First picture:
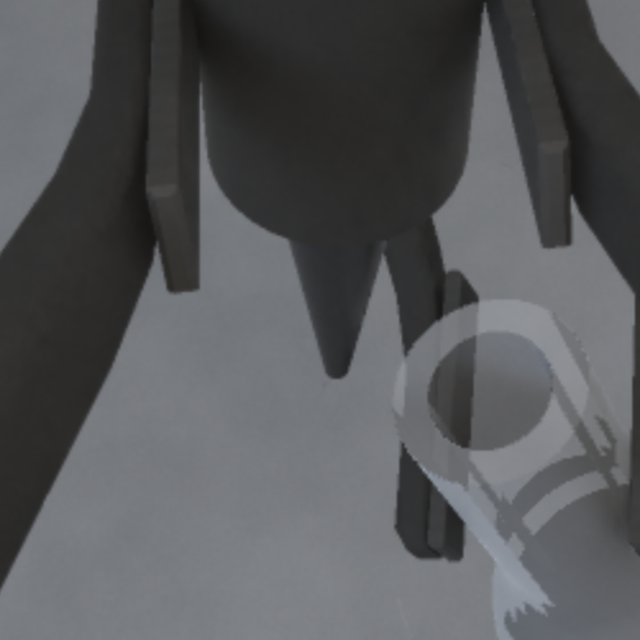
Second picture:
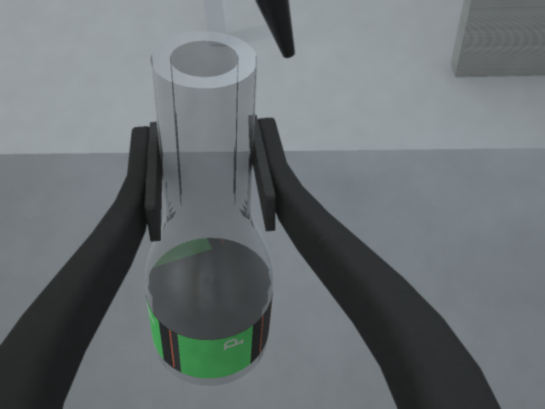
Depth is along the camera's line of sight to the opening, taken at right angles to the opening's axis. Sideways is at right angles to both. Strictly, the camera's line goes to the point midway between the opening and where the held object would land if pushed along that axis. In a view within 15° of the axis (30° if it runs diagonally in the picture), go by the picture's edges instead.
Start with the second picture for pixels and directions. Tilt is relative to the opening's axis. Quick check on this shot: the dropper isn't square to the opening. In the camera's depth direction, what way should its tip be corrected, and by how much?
Toward the camera, 8°

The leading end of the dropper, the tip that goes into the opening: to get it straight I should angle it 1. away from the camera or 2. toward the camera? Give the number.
2

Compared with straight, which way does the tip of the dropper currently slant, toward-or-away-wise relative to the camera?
Away from the camera

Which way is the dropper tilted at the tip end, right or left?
Right

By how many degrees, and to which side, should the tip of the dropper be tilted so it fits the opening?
18° to the left

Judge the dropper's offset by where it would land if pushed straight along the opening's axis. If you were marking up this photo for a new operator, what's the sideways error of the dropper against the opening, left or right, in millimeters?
Right, 14 mm

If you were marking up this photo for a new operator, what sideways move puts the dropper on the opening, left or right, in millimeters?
Left, 14 mm

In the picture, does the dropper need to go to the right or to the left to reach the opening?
It needs to go to the left.
